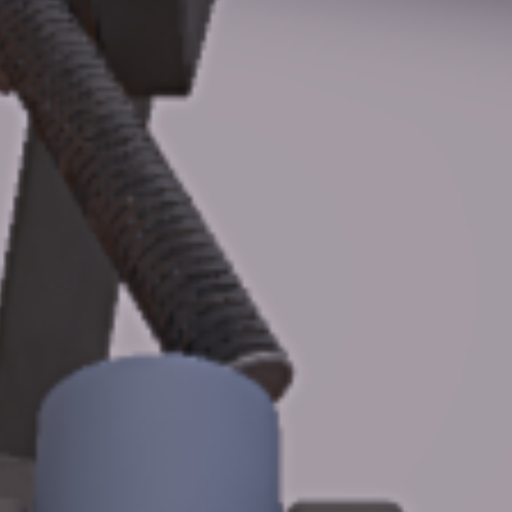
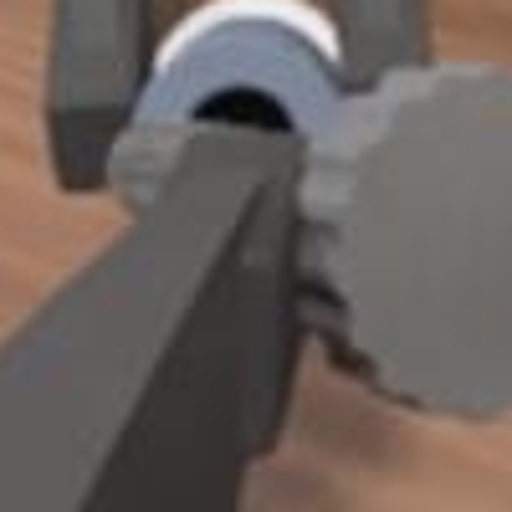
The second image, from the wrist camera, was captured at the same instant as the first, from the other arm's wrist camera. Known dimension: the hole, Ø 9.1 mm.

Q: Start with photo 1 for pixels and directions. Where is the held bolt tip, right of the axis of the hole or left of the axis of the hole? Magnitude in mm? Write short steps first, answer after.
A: Tip at (247, 394), hole at (159, 421)
Gap along the axis ≈ 3.1 mm
Pushed straight in, it lands at (248, 430)
Its miss has a component of 88.9 px right
Scale that way ≈ 14.34 px/mm
Offset = 88.9 / 14.34 = 6.2 mm
Answer: 6.2 mm right
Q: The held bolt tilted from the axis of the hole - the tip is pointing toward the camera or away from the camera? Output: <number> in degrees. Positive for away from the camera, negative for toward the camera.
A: 0
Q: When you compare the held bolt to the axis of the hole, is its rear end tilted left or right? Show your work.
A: Tip at (247, 394)
30 mm back along its center line: (84, 117)
If it were straight, that would be at (242, 93)
The difference has a component of 157.8 px left
At about 12.27 px/mm, that's 157.8 / 12.27 = 12.9 mm
Its rear end leans asin(12.9 / 30) = 25° that way, so its tip points right
Answer: Left
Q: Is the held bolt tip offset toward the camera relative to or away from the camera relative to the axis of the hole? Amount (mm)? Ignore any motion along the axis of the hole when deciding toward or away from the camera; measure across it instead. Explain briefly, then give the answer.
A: Tip at (247, 394), hole at (159, 421)
Gap along the axis ≈ 3.1 mm
Pushed straight in, it lands at (248, 430)
Its miss has a component of 8.6 px away from the camera
Scale that way ≈ 8.02 px/mm
Offset = 8.6 / 8.02 = 1.1 mm
Answer: 1.1 mm away
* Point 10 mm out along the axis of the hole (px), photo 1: (161, 307)
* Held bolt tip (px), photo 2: (156, 168)
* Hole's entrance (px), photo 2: (239, 143)
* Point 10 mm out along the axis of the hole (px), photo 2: (234, 159)
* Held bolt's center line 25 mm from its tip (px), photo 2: (295, 199)
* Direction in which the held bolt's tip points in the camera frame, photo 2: [-0.54, 0.04, 0.84]
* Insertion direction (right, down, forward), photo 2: [-0.13, 0.01, 0.99]
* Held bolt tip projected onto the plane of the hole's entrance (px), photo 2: (159, 162)
